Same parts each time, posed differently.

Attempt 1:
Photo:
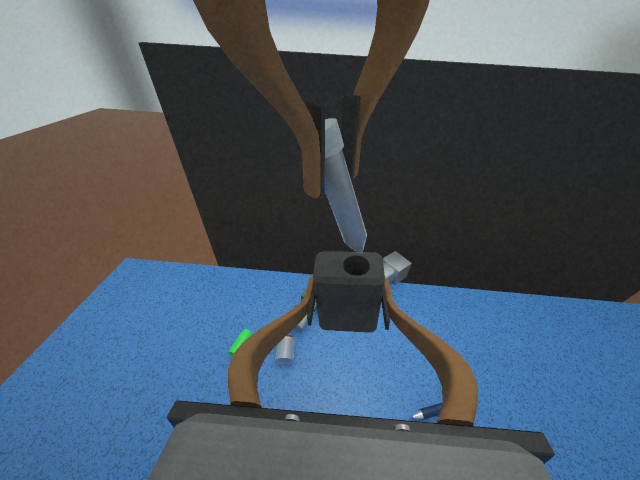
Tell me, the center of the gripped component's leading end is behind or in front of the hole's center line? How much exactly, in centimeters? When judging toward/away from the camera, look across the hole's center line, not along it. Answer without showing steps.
behind, 0.37 cm
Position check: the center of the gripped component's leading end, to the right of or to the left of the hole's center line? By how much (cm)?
right, 0.16 cm
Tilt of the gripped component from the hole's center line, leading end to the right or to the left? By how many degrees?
right, 16°

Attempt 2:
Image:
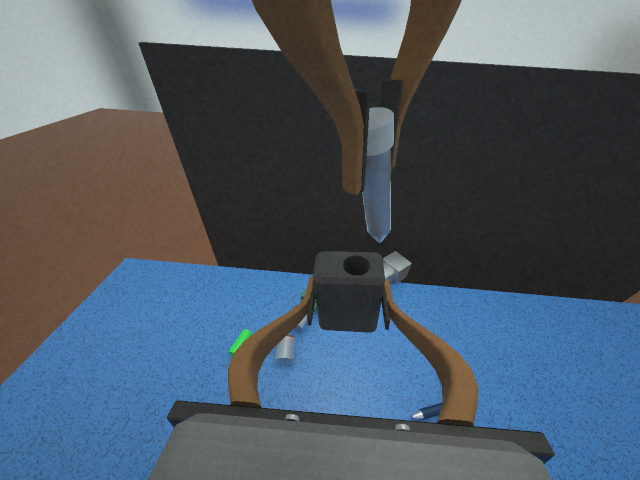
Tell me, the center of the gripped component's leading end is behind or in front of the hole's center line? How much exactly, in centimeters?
behind, 1.06 cm
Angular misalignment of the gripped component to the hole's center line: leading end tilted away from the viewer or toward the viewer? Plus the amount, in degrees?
away, 12°
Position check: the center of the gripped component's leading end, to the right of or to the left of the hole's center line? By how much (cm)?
right, 1.13 cm
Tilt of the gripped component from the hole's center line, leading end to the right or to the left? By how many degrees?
right, 7°

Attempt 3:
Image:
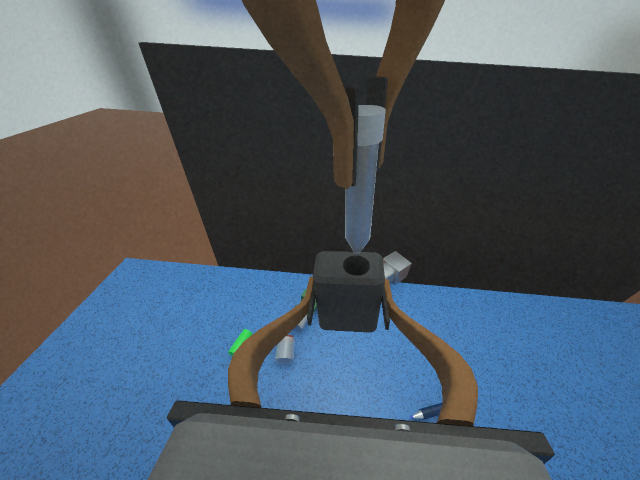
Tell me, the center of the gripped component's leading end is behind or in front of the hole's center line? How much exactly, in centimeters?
0.00 cm
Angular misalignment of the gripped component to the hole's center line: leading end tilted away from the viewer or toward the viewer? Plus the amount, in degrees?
0°
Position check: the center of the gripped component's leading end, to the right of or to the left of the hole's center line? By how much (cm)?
0.00 cm
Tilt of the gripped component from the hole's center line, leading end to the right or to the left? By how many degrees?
0°

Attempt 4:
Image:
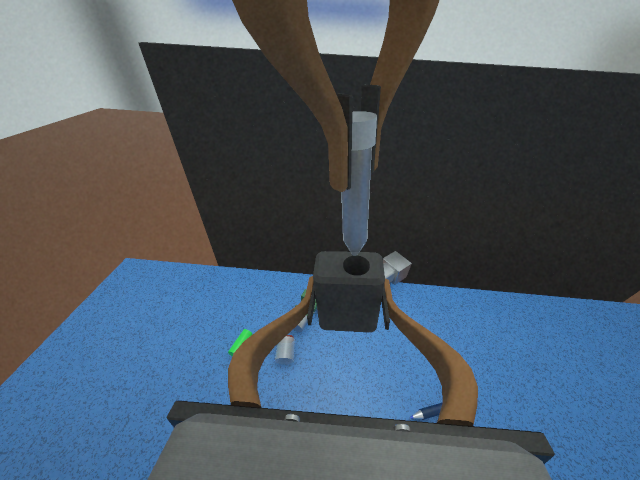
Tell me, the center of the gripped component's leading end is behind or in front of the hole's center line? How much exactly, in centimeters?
behind, 0.11 cm
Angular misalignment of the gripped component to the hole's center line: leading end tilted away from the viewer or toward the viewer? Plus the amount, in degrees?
toward, 1°
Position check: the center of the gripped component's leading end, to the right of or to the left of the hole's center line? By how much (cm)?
left, 0.10 cm
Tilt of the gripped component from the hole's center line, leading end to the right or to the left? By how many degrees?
right, 1°

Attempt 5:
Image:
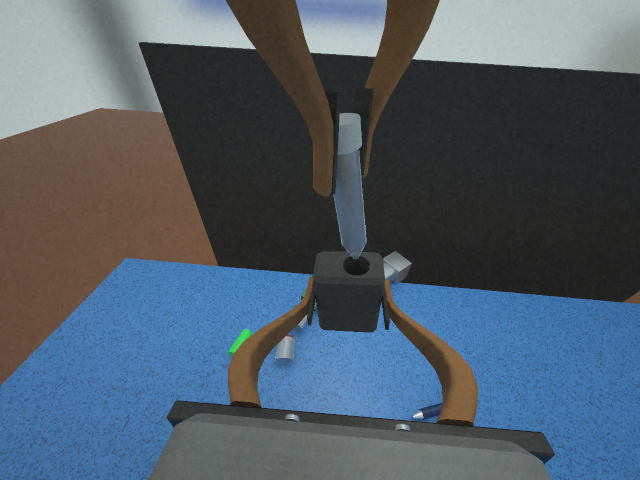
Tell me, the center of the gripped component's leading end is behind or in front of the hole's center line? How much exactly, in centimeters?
in front, 0.19 cm
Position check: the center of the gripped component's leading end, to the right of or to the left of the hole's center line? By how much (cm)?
left, 0.04 cm
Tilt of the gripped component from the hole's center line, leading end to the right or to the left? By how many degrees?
right, 7°

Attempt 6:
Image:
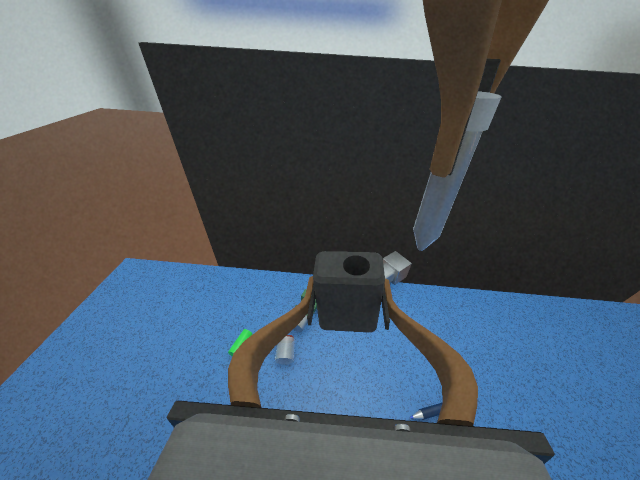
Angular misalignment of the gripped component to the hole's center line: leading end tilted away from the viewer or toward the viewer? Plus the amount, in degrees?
toward, 2°
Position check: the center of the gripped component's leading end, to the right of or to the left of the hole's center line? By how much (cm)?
right, 3.06 cm
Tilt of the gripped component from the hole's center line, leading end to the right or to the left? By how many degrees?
left, 3°

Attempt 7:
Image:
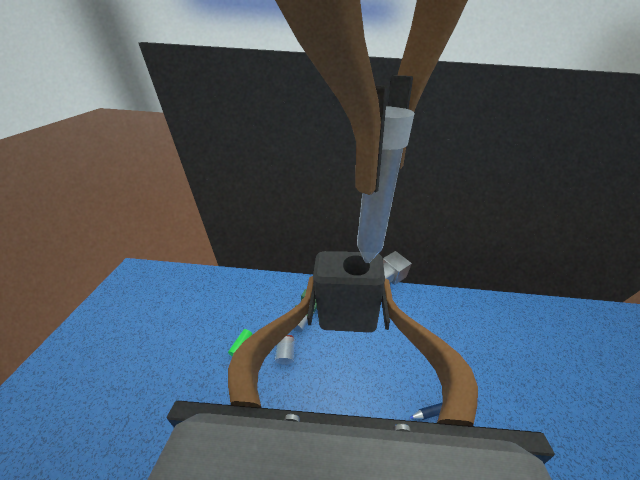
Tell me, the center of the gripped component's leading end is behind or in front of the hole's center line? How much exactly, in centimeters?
in front, 0.62 cm
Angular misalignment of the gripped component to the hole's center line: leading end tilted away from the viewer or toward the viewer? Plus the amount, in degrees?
toward, 1°
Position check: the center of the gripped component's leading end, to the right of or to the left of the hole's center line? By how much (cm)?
right, 0.55 cm
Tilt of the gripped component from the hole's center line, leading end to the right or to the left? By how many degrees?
left, 3°

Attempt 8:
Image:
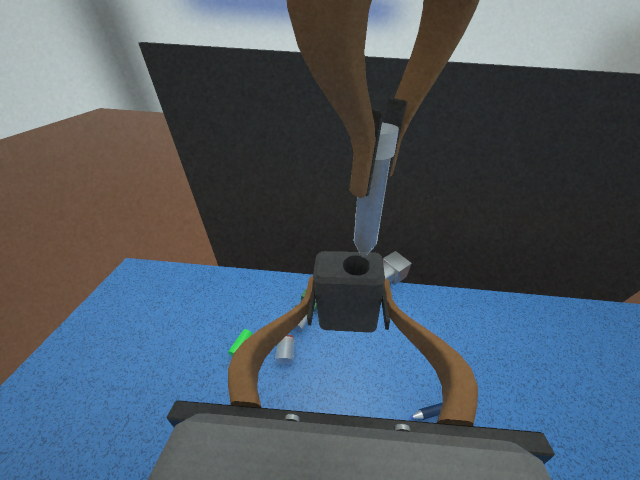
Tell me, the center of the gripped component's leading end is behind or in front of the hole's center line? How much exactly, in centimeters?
behind, 0.54 cm
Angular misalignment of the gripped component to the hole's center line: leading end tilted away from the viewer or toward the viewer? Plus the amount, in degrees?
toward, 1°
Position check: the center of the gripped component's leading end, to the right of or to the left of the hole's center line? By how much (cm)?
right, 0.36 cm
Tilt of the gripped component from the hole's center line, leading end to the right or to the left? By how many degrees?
left, 2°
